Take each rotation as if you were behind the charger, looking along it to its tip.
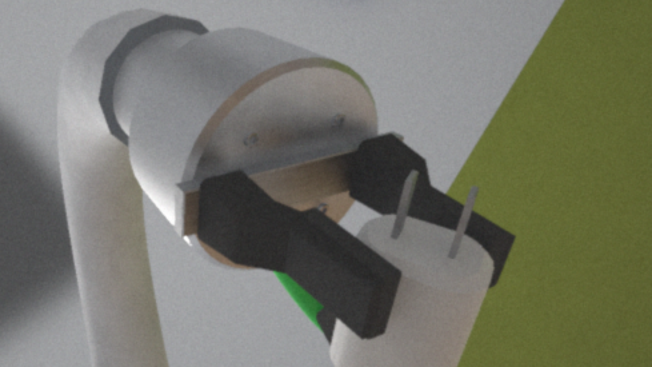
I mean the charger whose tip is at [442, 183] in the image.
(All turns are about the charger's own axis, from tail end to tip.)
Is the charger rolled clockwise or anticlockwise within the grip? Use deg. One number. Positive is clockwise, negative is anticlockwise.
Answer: 29
